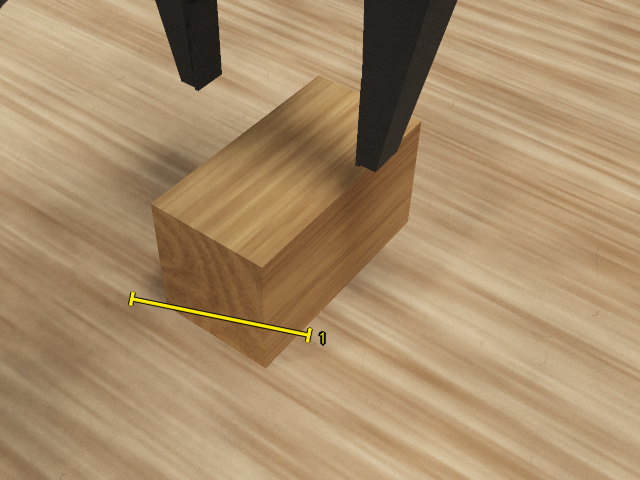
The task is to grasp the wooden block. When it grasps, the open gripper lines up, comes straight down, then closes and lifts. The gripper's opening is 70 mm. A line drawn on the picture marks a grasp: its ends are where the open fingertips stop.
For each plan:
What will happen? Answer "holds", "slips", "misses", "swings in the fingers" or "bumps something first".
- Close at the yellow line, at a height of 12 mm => slips
